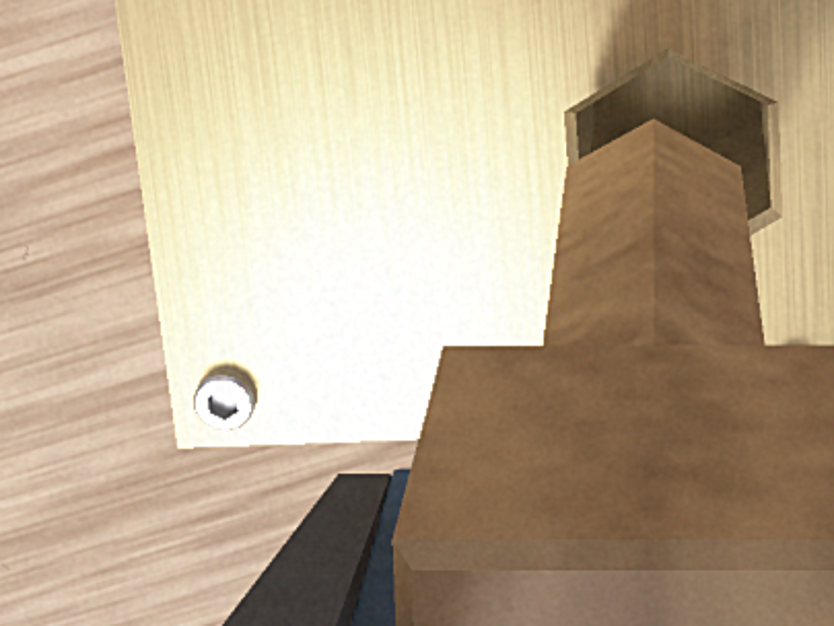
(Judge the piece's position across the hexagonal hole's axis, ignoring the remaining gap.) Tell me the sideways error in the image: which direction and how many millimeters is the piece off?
Left, 2 mm

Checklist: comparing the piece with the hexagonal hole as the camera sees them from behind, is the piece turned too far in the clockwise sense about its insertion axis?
Yes

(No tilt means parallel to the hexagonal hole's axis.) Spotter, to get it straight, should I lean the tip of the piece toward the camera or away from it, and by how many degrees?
Toward the camera, 3°

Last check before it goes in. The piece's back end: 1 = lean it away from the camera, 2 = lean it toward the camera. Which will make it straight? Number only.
1

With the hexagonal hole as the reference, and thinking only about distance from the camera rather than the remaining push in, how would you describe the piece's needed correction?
Closer to the camera
